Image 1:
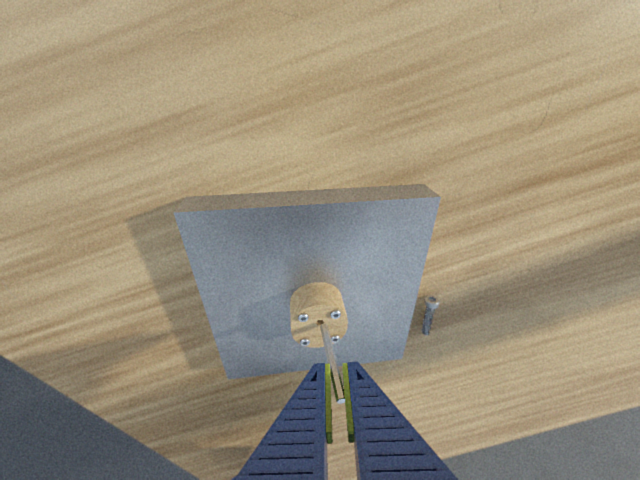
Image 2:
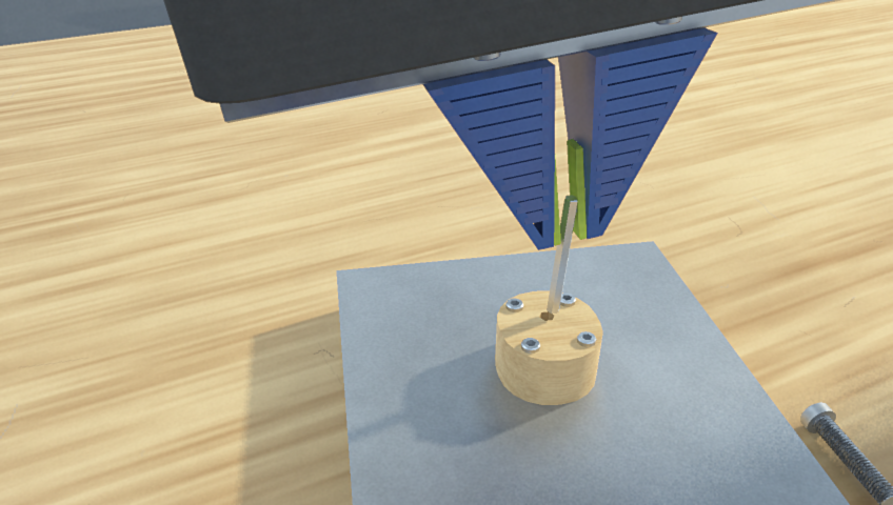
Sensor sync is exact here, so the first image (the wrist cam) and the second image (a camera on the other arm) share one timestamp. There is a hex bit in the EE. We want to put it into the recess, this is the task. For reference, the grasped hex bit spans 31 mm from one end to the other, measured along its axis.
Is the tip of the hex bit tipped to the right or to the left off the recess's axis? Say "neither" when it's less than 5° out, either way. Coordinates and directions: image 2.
neither

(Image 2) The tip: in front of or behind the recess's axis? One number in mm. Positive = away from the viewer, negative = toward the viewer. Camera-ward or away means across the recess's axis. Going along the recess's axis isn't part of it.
0.4

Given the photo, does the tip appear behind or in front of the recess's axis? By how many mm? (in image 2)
0.4 mm behind

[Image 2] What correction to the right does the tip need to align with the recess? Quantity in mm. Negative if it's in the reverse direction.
-1.3

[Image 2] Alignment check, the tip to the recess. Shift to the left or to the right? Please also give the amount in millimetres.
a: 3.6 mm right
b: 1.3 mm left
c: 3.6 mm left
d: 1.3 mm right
b

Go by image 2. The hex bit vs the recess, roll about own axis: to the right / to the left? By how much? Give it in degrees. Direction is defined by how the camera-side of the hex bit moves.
Unclear from this view: probably between 22° left and 7° right. A closer look or another angle would help.

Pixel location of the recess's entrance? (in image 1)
(320, 322)

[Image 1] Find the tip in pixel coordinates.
(323, 325)

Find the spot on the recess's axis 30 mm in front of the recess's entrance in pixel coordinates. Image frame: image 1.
(331, 394)

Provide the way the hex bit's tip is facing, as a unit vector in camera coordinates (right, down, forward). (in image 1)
[-0.17, -0.51, 0.84]

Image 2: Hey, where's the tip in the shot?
(552, 310)

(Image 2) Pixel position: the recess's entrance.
(546, 316)

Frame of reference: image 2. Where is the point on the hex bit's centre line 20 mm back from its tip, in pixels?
(564, 240)

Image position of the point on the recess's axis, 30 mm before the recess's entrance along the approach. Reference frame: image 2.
(557, 209)

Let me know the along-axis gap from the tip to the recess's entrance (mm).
1.7

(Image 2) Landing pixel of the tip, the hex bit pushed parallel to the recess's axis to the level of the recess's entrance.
(552, 315)

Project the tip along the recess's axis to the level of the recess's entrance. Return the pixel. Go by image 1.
(323, 322)

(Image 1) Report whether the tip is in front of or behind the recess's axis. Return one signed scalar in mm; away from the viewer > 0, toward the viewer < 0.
0.2

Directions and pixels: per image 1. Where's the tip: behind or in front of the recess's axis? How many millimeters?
0.2 mm behind
